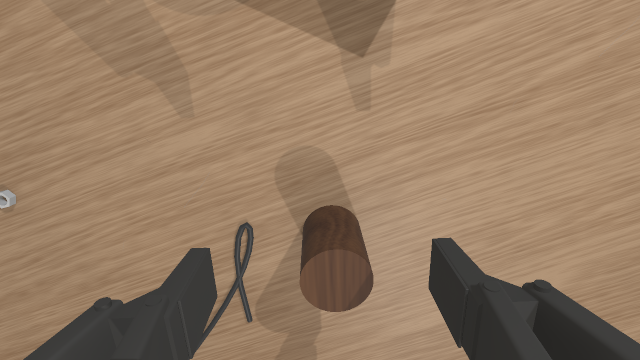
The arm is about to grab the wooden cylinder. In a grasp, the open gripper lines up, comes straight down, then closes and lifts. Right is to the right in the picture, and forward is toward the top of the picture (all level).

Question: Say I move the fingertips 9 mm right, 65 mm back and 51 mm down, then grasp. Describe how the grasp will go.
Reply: The fingers miss it, and close on air.

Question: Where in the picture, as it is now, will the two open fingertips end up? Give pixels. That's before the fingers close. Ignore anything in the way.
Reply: [262, 314] and [406, 308]

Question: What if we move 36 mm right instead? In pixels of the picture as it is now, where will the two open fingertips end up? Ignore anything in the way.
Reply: [302, 271] and [517, 262]

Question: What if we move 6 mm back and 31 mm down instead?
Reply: [232, 246] and [408, 239]

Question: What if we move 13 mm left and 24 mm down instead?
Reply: [199, 243] and [386, 235]

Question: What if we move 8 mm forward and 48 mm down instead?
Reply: [237, 207] and [402, 200]

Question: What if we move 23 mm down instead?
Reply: [227, 243] and [414, 236]

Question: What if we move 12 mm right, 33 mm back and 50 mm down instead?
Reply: [264, 270] and [416, 264]

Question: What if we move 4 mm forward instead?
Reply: [212, 263] and [431, 254]
